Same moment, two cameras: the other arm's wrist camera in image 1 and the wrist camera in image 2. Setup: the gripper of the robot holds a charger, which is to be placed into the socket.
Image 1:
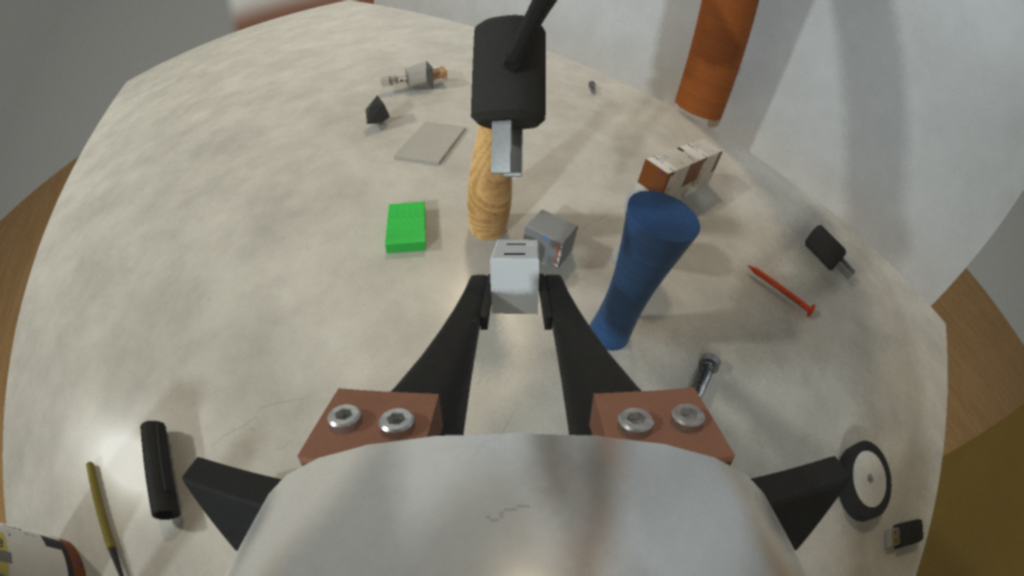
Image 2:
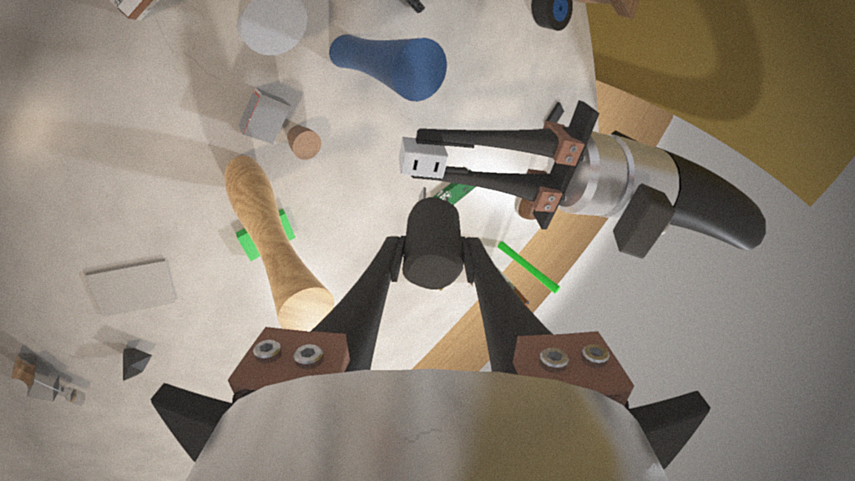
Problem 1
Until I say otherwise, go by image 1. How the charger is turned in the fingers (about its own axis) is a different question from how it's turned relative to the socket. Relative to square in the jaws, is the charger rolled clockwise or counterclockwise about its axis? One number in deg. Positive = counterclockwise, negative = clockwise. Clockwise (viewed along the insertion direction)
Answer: -26
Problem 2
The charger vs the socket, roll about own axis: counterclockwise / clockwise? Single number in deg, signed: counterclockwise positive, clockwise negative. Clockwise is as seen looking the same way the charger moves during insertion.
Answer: -14
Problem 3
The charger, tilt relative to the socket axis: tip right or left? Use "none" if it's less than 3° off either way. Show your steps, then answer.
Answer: Tip at [507, 175]
50 mm back along its center line: [510, 39]
If it were straight, that would be at [506, 31]
The difference has a component of 3.8 px right
At about 2.95 px/mm, that's 3.8 / 2.95 = 1.3 mm
Its tail end leans asin(1.3 / 50) = 1° that way, so its tip points left
Answer: none
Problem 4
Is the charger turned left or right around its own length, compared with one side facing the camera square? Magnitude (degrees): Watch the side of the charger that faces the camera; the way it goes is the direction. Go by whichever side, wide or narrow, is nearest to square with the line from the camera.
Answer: Left, 18°
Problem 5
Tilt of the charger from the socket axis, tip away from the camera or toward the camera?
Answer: Toward
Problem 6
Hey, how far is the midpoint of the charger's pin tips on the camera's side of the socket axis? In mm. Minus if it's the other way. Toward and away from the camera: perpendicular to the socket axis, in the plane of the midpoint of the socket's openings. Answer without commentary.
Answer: +0.8
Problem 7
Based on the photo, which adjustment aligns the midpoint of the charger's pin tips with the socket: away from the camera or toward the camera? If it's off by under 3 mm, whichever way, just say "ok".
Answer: ok
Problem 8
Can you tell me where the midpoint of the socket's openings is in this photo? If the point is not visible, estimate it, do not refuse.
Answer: [515, 248]
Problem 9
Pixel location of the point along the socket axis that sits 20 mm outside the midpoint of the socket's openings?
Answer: [515, 192]
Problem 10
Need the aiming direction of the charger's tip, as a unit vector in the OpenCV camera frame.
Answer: [-0.02, 0.98, 0.21]
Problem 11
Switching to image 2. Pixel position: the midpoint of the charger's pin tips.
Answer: [433, 195]
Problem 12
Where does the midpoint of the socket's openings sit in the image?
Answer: [426, 166]
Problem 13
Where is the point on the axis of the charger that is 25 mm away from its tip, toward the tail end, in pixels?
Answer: [433, 225]
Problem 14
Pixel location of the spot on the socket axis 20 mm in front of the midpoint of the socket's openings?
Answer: [431, 185]
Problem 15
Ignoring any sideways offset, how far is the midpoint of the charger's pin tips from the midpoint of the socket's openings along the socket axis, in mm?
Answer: 26.0 mm
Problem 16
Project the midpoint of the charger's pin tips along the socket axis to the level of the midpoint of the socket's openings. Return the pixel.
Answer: [426, 169]
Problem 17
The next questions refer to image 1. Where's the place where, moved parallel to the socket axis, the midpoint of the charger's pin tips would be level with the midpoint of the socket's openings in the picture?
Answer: [508, 249]
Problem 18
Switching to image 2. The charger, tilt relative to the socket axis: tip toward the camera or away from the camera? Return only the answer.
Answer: Away
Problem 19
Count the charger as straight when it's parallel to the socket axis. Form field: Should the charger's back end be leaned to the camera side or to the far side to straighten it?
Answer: The back end should be leaned 5° to the far side.
